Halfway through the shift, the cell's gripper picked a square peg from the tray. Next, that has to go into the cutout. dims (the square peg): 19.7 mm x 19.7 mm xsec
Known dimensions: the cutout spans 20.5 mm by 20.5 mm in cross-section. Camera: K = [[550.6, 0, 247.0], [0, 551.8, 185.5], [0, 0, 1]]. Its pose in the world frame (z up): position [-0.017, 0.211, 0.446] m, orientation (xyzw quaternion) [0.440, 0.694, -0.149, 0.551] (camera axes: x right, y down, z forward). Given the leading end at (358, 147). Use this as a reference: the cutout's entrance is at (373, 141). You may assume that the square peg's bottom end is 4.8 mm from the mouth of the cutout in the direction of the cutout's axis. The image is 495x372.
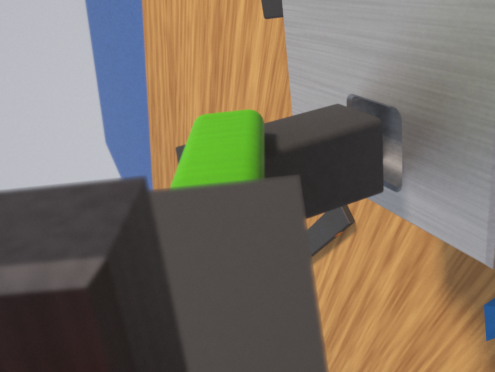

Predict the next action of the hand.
It's lined up and straight, so guide it straight in.
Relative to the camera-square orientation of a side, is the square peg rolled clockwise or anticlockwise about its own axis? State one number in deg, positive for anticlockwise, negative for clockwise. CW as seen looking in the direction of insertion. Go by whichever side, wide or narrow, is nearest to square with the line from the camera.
-25
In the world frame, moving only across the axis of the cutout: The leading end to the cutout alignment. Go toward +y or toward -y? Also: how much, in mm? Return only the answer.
0 mm
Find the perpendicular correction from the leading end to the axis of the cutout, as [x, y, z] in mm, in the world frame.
[0.0, -0.2, 0.0]
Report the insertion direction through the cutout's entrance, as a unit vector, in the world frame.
[0.00, 0.00, -1.00]
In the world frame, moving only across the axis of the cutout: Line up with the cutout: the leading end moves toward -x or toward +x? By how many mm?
0 mm
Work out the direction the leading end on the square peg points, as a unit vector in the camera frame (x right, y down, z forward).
[0.90, -0.28, 0.35]
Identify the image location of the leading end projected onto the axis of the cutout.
(358, 146)
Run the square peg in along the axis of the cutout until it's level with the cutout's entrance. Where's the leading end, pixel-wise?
(373, 142)
